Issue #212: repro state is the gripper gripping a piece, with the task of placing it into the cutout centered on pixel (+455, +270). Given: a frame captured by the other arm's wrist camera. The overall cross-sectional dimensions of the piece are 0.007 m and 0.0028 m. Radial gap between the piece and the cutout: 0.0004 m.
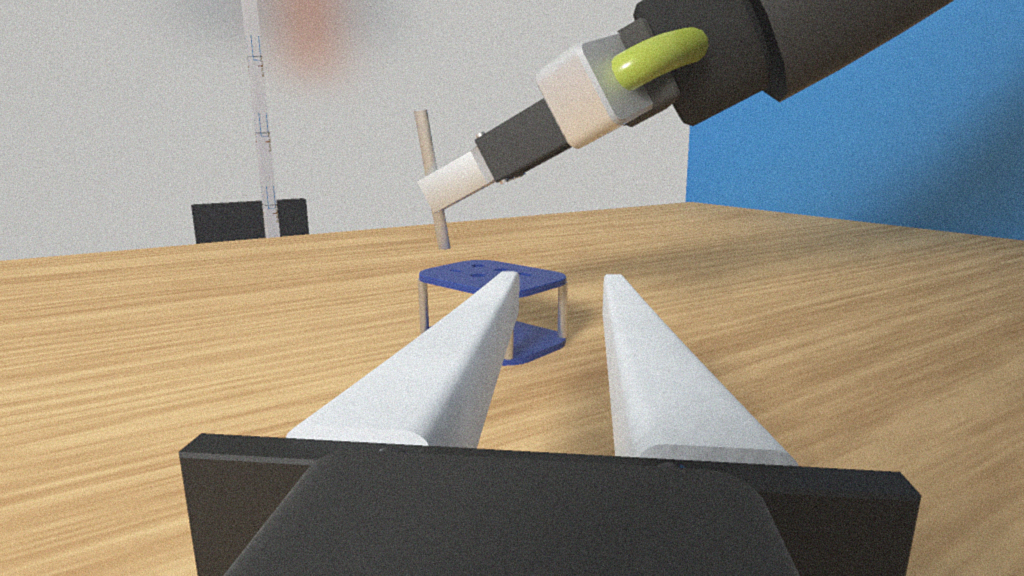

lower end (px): [444, 248]
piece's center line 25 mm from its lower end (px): [436, 204]
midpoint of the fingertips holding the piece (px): [431, 195]
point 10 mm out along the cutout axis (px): [454, 252]
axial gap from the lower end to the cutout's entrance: 10 mm
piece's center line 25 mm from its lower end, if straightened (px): [443, 202]
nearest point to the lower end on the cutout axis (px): [454, 252]
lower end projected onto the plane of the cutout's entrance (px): [445, 266]
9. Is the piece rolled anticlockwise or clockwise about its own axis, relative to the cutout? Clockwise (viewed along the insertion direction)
anticlockwise
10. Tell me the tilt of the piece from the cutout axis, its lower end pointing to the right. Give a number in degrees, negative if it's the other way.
7
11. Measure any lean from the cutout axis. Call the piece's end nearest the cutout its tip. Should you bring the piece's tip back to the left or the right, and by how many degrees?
The left, 7°
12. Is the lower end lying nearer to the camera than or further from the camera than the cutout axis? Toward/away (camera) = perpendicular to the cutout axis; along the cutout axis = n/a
further
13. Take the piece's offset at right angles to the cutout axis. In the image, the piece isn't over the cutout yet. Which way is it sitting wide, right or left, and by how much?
Left, 5 mm
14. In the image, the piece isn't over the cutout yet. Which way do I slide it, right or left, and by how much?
Right, 5 mm
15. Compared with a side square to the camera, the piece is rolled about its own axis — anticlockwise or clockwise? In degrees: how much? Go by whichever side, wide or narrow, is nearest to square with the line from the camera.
Hard to tell from this view: probably between 52° clockwise and 15° clockwise. I'd look again from closer, or from another side.
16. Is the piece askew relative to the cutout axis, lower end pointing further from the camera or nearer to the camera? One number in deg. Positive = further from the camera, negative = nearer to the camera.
9
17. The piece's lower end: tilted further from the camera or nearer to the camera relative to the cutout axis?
further
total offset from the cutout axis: 13 mm
